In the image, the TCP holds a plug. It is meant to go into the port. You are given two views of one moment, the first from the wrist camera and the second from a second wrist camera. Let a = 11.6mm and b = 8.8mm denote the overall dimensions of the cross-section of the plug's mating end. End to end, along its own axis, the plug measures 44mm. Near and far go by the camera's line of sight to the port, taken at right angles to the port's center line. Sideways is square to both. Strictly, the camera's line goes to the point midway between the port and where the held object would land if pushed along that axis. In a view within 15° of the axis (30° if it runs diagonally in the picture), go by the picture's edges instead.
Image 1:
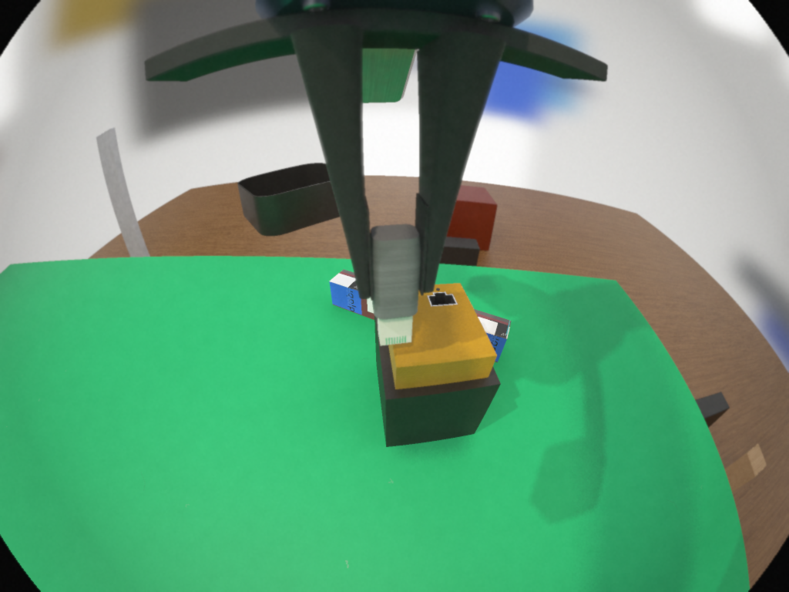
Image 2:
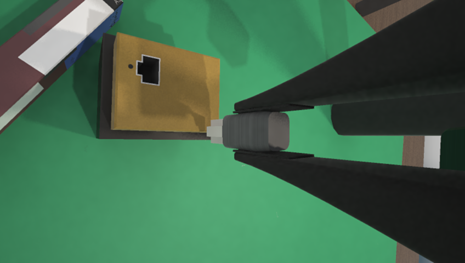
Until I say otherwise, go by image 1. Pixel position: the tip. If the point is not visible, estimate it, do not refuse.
(394, 338)

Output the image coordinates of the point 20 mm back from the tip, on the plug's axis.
(394, 296)

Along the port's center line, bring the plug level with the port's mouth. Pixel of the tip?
(394, 352)

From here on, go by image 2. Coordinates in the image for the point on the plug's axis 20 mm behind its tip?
(239, 131)

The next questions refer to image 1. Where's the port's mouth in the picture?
(442, 300)

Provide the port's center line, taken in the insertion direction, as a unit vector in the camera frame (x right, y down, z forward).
[-0.02, 0.79, 0.61]

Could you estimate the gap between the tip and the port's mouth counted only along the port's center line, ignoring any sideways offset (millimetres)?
8.3

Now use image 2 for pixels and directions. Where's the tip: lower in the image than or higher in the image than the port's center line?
Lower

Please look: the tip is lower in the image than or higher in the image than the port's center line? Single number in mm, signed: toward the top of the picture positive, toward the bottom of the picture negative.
-38.4

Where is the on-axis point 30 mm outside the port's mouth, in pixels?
(171, 48)

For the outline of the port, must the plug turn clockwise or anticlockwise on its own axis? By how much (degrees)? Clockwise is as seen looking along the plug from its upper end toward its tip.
2 degrees clockwise

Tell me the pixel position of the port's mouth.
(150, 70)

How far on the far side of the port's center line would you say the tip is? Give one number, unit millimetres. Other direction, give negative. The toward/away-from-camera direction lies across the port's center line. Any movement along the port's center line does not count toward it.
16.7

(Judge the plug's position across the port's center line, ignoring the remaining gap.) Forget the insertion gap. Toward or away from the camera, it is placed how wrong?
Too far away from the camera

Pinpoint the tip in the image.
(216, 131)

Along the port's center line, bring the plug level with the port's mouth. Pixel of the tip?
(208, 131)

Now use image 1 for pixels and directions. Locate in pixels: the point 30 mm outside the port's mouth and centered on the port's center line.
(449, 245)

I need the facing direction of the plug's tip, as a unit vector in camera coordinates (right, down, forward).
[0.00, 0.79, 0.61]
